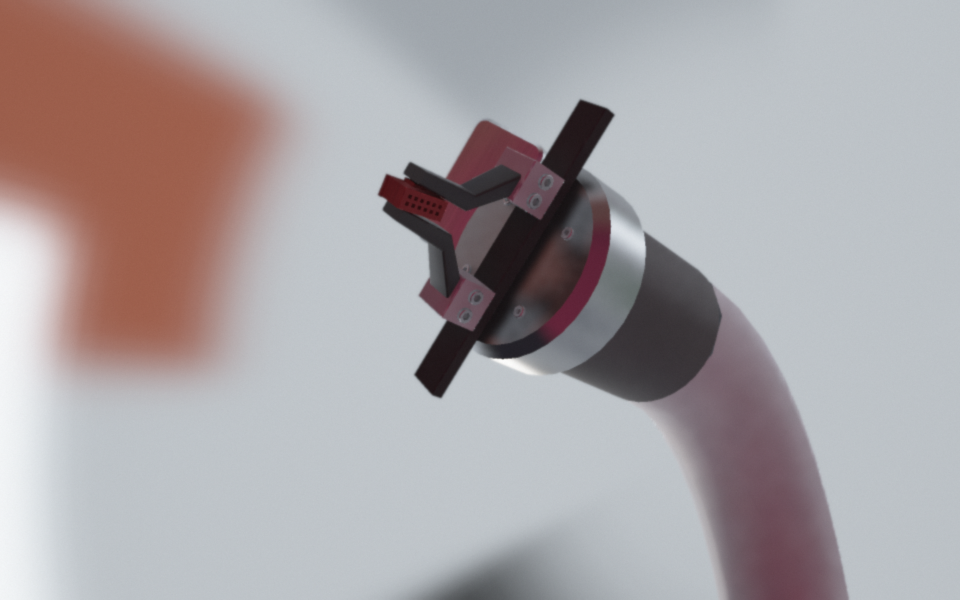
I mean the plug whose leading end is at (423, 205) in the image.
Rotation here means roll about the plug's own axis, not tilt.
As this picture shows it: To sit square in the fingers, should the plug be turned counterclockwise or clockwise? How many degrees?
clockwise, 9°
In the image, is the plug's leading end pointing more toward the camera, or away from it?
toward
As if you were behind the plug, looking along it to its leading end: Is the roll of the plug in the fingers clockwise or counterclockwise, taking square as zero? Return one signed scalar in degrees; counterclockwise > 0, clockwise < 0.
-9
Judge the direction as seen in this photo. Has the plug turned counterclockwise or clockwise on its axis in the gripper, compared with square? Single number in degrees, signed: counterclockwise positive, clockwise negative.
9
